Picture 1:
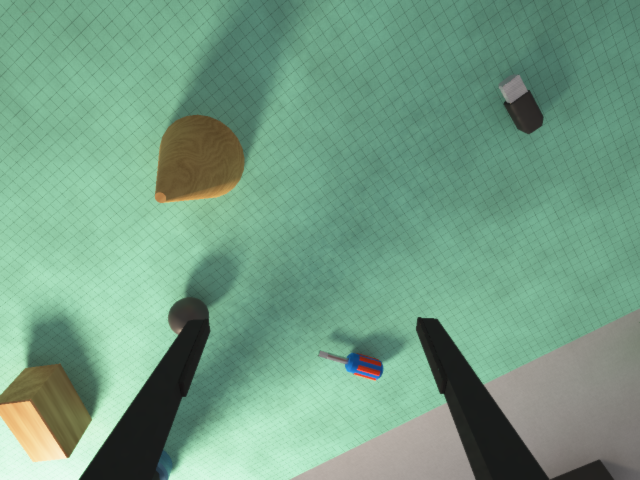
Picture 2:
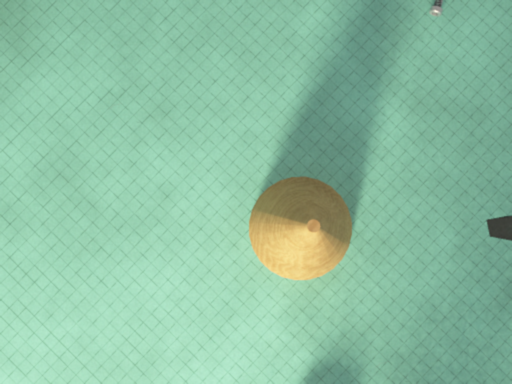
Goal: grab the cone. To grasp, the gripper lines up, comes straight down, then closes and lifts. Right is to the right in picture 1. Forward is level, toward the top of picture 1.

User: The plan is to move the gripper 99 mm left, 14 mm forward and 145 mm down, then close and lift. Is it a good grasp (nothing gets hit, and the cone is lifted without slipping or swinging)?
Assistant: Yes
